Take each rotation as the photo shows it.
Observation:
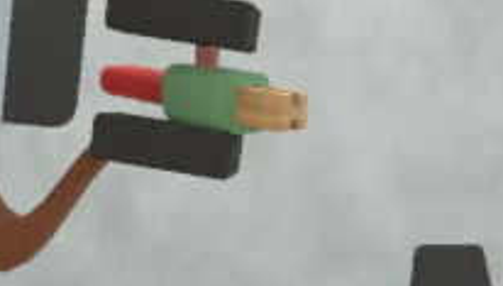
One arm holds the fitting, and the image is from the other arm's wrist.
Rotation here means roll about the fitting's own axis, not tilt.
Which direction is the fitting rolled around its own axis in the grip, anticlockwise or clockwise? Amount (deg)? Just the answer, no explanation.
8.8° anticlockwise
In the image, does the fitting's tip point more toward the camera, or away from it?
Toward
